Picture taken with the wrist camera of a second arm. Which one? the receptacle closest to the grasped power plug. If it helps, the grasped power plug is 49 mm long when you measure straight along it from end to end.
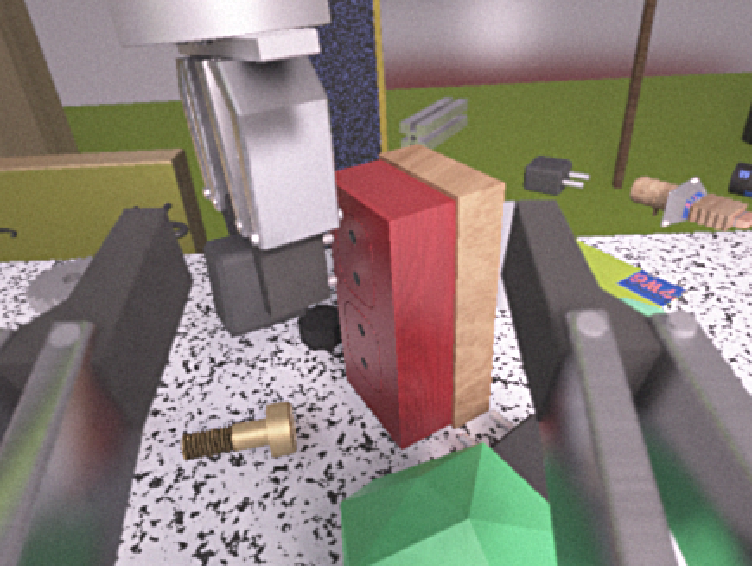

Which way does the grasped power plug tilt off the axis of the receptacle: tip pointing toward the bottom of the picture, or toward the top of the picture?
down

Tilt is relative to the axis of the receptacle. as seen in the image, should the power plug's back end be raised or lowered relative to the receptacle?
it should be lowered.
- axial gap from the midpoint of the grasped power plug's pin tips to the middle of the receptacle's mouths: 3.7 mm
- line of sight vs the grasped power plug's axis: 68 degrees
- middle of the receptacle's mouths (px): (354, 258)

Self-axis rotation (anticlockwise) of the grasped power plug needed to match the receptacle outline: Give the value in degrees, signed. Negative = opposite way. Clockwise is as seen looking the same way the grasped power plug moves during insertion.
-6

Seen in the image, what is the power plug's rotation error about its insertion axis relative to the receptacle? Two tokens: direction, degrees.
anticlockwise 6

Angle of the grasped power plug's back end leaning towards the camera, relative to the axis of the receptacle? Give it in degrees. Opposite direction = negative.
2
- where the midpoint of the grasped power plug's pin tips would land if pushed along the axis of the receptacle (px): (341, 256)
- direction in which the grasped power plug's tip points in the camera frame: [0.85, -0.24, 0.46]
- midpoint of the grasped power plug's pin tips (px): (333, 258)

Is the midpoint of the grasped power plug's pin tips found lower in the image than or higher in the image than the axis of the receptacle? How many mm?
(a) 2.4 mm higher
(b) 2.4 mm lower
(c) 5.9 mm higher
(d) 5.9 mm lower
a
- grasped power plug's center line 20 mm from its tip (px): (288, 270)

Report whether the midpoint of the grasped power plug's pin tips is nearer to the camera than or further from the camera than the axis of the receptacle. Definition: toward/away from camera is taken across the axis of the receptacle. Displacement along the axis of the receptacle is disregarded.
further

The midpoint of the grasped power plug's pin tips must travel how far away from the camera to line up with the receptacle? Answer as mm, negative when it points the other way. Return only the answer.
-13.3
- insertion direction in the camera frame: [0.86, -0.30, 0.42]

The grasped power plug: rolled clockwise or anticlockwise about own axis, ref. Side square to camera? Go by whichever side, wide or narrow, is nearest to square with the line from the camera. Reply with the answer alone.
clockwise
